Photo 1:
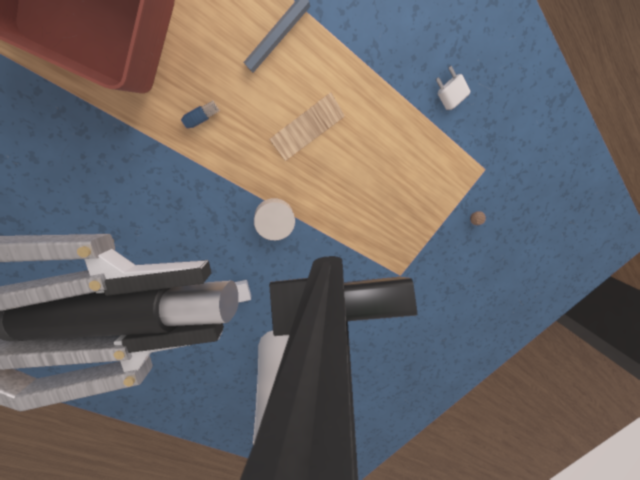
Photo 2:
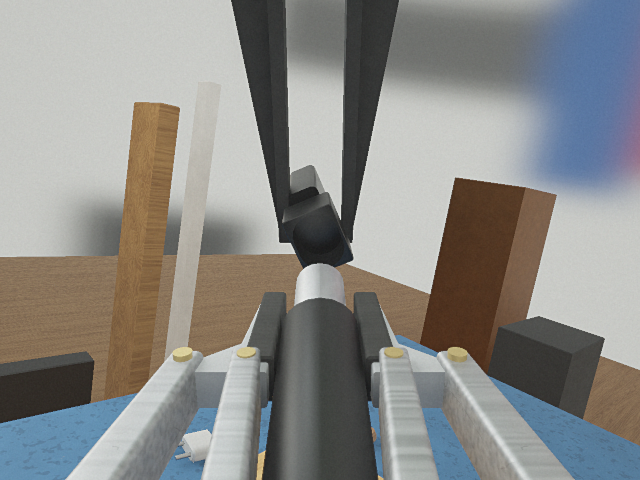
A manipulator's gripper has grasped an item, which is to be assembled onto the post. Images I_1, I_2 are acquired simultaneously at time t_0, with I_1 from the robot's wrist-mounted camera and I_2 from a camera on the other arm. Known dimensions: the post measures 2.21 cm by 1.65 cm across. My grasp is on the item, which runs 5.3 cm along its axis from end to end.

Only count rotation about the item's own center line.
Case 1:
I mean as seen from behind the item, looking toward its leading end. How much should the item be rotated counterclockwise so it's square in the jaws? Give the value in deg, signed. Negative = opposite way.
23
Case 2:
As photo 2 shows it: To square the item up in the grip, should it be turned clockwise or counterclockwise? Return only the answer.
Clockwise
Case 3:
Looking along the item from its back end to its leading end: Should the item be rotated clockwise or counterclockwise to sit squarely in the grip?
Counterclockwise
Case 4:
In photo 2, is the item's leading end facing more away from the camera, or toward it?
Toward
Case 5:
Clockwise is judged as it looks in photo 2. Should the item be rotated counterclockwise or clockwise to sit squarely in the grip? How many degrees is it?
Clockwise, 23 degrees
